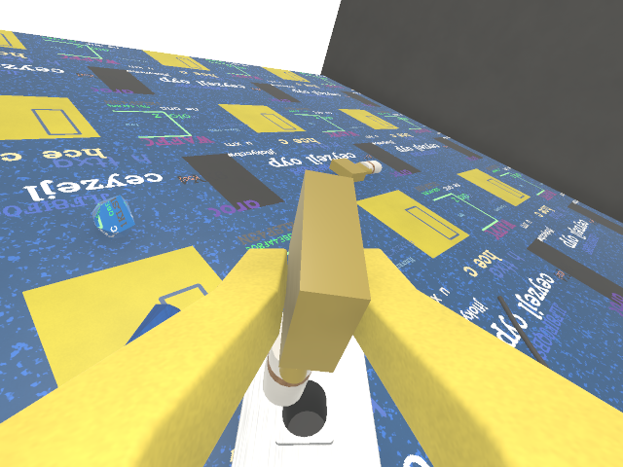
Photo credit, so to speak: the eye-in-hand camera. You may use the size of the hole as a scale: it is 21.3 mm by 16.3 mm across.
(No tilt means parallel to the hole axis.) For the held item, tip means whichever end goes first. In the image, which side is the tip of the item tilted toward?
Left

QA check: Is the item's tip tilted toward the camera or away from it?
The tip is tilted 9.3° away from the camera.

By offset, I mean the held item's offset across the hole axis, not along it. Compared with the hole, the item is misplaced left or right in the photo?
Left

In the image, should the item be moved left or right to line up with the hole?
Right

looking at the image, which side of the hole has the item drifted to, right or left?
left
